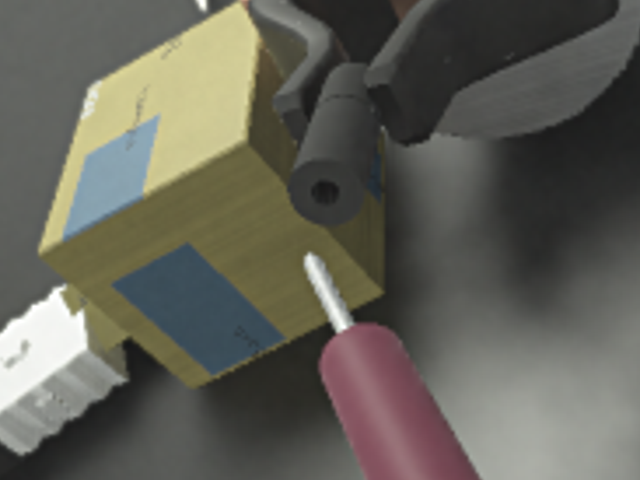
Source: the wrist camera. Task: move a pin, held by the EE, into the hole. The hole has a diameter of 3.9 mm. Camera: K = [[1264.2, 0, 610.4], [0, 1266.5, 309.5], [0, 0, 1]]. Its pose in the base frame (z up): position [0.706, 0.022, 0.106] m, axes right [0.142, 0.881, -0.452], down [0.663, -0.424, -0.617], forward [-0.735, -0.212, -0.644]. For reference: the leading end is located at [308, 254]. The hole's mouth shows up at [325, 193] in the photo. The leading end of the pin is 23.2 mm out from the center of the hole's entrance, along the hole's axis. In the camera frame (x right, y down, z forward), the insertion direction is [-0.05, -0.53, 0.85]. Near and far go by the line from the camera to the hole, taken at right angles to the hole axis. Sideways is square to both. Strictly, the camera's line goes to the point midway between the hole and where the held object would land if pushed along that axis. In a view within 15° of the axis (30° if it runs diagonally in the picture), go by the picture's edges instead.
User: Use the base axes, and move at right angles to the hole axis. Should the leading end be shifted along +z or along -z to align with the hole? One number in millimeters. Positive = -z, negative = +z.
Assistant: 2.3
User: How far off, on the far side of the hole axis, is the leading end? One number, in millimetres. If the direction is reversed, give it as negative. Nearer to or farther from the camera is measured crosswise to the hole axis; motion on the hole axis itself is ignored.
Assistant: -3.8
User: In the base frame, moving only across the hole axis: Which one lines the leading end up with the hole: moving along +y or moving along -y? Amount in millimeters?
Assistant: 3.0 mm -y
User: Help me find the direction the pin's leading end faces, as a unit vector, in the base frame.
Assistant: [-0.93, -0.35, -0.14]
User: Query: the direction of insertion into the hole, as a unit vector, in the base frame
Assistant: [-0.98, 0.00, -0.20]
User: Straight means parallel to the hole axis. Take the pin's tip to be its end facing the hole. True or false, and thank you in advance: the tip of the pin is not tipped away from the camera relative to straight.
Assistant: False
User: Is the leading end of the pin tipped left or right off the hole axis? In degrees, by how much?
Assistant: 15° left
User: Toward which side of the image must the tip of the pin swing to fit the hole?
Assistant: Right
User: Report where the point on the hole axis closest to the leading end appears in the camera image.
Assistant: [298, 280]
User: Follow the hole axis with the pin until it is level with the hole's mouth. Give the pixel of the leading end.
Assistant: [334, 169]
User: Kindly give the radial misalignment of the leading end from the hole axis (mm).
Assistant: 3.8
